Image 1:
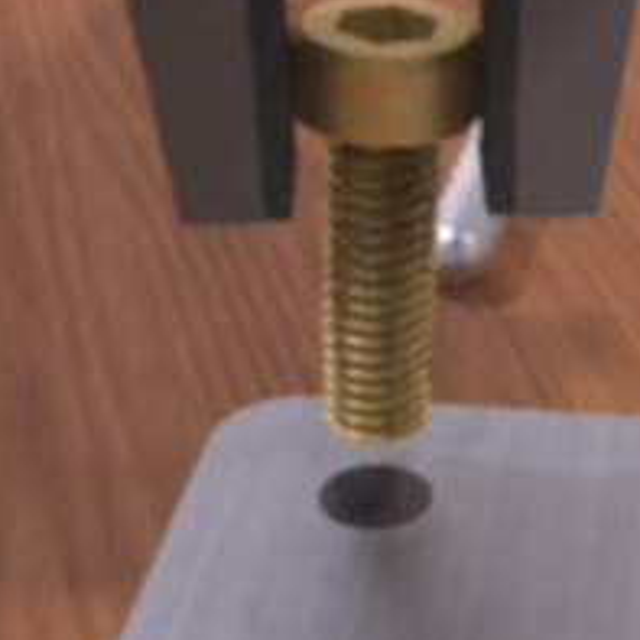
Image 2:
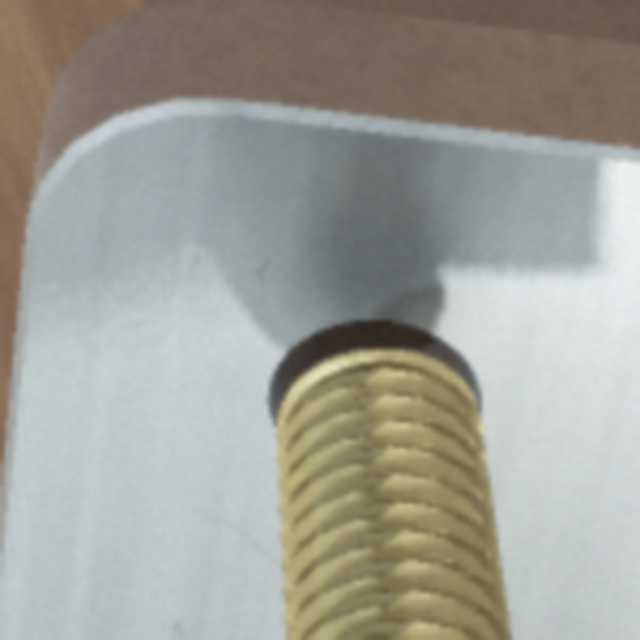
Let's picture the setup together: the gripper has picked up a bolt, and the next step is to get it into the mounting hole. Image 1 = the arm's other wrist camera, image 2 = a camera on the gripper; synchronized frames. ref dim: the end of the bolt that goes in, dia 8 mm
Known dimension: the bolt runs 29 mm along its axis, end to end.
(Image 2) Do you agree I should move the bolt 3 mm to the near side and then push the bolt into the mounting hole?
No. That move goes the wrong way. Tilt the bolt's back end 3.3° left, pivoting on its tip. Move the bolt 3 mm to the far side. Then push it straight in.
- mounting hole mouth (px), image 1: (375, 495)
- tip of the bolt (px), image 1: (375, 418)
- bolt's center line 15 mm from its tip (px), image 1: (380, 232)
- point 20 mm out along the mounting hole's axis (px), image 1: (364, 248)
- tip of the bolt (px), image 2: (378, 419)
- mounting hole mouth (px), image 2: (374, 401)
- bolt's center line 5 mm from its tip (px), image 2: (387, 521)
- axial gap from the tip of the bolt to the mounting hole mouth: 5 mm
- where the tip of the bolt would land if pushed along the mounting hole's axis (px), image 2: (377, 336)
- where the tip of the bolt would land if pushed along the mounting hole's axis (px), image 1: (377, 470)
